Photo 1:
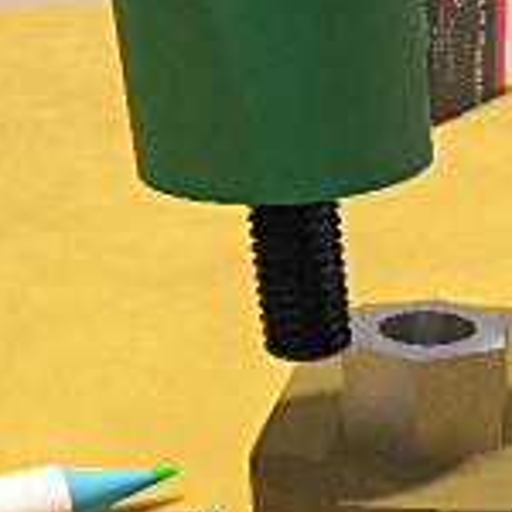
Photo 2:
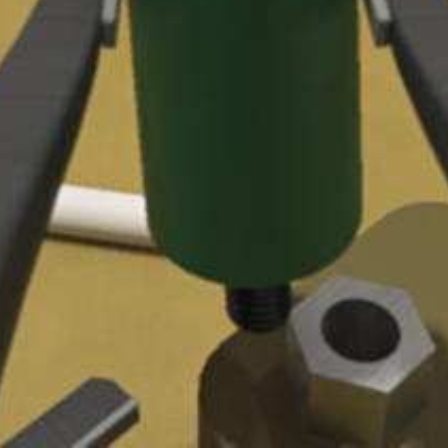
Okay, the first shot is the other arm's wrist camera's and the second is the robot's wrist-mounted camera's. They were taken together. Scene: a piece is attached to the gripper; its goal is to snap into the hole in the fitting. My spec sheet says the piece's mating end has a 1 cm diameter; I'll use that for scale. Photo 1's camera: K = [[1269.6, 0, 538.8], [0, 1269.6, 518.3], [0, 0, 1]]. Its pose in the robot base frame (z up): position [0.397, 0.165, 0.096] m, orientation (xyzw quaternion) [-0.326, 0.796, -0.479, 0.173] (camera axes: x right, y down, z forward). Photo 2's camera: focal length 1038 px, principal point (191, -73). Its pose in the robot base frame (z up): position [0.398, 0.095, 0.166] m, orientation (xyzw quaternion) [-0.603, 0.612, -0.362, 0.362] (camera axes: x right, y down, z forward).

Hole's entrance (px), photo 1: (427, 327)
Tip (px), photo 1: (308, 345)
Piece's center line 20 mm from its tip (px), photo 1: (288, 165)
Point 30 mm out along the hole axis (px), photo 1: (425, 58)
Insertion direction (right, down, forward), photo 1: [-0.04, 0.88, 0.48]
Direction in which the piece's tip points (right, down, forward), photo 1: [0.01, 0.86, 0.52]
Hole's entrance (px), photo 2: (360, 329)
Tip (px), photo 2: (259, 308)
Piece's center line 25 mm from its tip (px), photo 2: (251, 178)
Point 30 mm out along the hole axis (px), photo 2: (376, 170)
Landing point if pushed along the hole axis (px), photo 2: (258, 310)
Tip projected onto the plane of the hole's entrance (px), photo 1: (308, 349)
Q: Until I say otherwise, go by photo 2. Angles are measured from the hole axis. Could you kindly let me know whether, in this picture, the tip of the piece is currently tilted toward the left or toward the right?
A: The tip is tilted toward the right.
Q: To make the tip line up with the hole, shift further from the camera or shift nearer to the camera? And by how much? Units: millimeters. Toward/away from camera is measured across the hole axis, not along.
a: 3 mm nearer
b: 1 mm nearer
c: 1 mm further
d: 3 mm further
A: b
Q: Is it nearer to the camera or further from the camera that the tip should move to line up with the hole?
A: Nearer
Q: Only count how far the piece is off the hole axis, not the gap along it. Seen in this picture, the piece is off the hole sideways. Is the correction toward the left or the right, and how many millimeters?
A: Toward the right, 15 mm
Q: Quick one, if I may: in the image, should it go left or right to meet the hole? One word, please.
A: right
